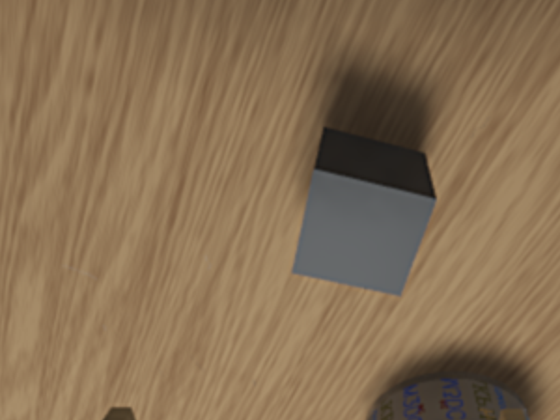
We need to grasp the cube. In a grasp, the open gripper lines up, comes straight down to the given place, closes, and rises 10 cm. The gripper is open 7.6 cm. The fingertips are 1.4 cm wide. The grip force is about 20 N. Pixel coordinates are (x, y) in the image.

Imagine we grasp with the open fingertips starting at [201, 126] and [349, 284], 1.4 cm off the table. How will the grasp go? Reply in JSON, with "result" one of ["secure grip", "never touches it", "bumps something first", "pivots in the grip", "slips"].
{"result": "slips"}
